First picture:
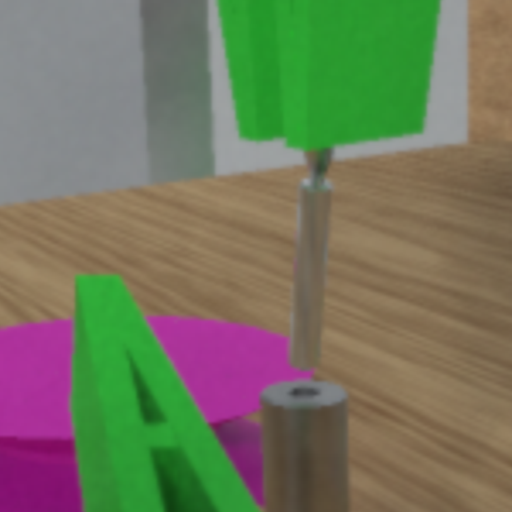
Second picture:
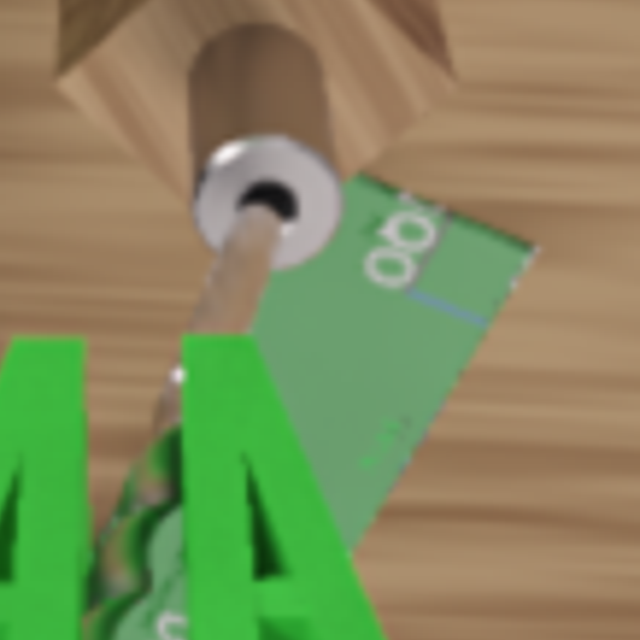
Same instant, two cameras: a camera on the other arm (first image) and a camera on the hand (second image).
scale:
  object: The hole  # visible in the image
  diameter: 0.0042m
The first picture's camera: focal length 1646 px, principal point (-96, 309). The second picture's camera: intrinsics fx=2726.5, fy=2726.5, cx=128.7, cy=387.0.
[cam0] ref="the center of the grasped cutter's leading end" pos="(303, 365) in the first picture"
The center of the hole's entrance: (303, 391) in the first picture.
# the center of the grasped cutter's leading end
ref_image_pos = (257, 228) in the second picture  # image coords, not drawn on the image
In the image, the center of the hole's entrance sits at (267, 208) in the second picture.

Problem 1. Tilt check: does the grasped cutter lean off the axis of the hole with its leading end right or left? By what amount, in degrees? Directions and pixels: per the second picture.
right, 12°
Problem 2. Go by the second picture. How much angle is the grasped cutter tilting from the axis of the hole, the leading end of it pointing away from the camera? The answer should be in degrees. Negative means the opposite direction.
+3
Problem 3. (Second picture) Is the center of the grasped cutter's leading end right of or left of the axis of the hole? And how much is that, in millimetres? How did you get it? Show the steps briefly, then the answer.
Leading end at (257, 228), hole at (267, 208)
Gap along the axis ≈ 3.8 mm
Pushed straight in, it lands at (255, 203)
Its miss has a component of 11.6 px left
Scale that way ≈ 14.04 px/mm
Offset = 11.6 / 14.04 = 0.8 mm
Answer: left, 0.8 mm
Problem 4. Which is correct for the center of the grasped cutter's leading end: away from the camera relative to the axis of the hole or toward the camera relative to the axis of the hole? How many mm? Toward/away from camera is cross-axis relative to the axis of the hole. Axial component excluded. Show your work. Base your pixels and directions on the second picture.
The second picture: leading end at (257, 228), hole at (267, 208)
The first picture: leading end at (303, 365), hole at (303, 391)
Let g be the gap along the axis, d the offset away from the second picture's camera, and s the offset to the right in the second picture
s ≈ -0.8 mm
In the second picture it looks 1.3 mm out along the axis: 0.47 g + 0.88 d = 1.3
In the first picture it looks 3.3 mm out along the axis: 0.96 g + 0.18 d + 0.23 s = 3.3
Solving: g = 3.7 mm, d = -0.5 mm
Answer: toward, 0.5 mm
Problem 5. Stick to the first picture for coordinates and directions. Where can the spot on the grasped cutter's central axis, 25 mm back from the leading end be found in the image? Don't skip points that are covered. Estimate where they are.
(316, 178)
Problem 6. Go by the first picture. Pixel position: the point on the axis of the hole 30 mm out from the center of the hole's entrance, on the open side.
(296, 156)
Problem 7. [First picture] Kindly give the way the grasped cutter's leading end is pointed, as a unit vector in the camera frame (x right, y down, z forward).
[0.04, 0.90, 0.43]
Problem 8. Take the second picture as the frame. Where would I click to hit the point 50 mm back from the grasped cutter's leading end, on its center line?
(102, 627)
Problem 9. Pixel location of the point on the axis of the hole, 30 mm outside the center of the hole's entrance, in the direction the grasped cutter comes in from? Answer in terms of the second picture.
(289, 434)
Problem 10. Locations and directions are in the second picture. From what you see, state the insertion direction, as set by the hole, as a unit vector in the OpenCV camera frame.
[0.00, -0.52, 0.85]
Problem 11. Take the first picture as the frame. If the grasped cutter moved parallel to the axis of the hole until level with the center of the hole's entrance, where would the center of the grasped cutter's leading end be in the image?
(304, 393)
